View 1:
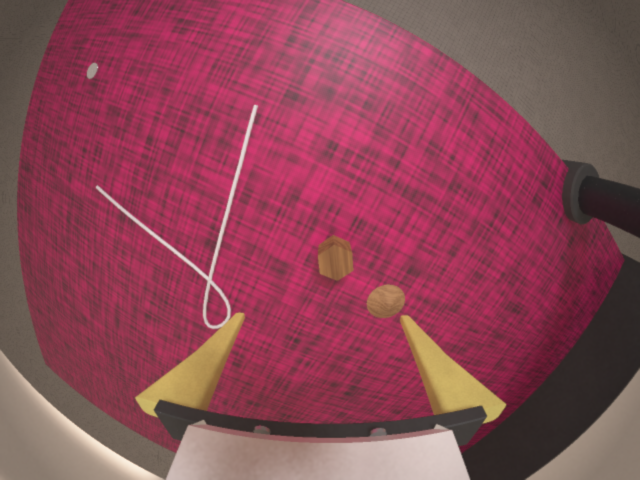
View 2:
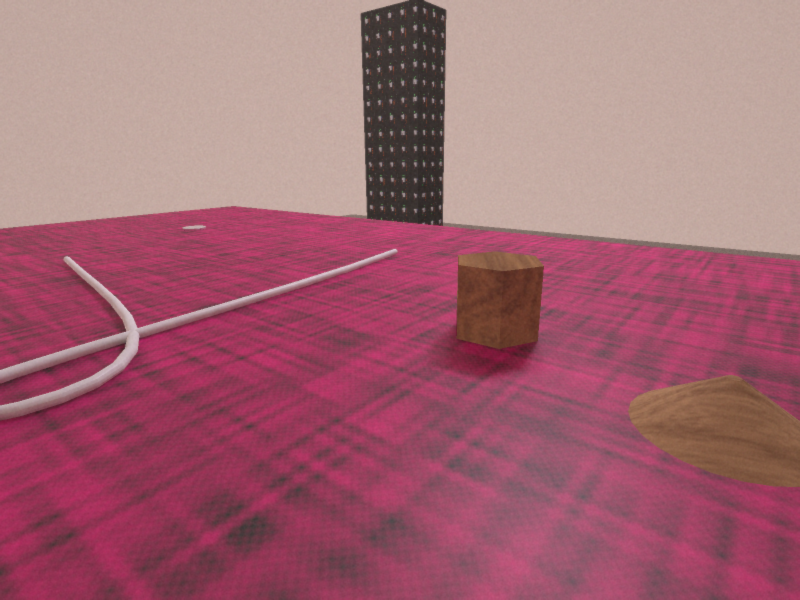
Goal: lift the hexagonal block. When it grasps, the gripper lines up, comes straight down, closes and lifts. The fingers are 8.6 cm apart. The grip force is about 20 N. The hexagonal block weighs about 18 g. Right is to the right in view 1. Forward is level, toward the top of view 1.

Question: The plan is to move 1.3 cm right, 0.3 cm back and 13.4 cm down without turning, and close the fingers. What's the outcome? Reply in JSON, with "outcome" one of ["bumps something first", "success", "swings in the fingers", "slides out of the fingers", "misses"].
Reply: {"outcome": "slides out of the fingers"}
